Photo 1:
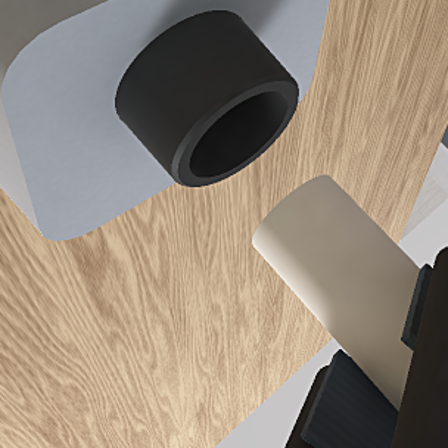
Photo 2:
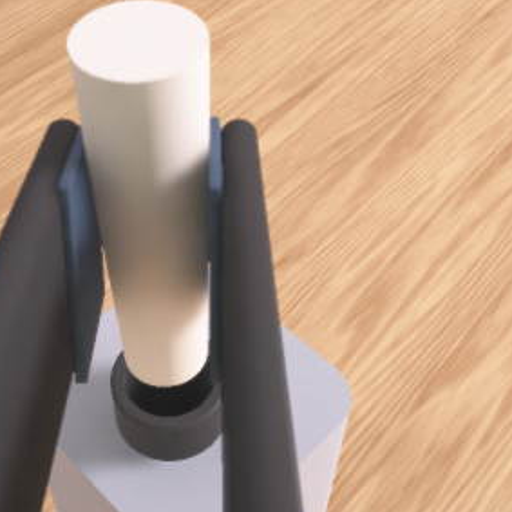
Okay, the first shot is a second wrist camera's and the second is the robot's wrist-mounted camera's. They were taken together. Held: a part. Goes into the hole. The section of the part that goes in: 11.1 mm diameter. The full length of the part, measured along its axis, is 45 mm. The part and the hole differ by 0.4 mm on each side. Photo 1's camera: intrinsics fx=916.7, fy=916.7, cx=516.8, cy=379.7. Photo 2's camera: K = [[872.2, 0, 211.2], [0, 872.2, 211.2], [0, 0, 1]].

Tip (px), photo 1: [292, 211]
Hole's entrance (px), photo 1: [240, 135]
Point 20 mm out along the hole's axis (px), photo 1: [373, 288]
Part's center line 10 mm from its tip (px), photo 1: [363, 288]
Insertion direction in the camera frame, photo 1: [-0.66, -0.75, 0.02]
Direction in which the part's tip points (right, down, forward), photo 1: [-0.68, -0.73, -0.02]
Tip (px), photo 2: [165, 351]
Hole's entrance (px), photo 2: [169, 375]
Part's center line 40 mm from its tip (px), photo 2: [142, 82]
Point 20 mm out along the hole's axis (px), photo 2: [162, 281]
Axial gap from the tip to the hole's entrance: 9.8 mm
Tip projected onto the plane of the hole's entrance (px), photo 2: [168, 393]
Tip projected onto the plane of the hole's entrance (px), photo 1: [225, 134]
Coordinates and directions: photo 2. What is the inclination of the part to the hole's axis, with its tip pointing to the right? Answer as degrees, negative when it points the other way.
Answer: 0.6
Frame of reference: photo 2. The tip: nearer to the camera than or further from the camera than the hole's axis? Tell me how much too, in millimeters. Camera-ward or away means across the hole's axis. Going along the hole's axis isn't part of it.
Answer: Nearer, 2.6 mm
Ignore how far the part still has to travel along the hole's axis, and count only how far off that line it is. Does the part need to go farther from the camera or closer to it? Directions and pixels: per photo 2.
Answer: Farther from the camera, by 2.6 mm.
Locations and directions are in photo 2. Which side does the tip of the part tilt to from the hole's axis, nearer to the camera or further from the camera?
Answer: Nearer
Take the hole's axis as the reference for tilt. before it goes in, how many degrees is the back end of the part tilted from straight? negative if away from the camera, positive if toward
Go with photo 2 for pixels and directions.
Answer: -2.2°
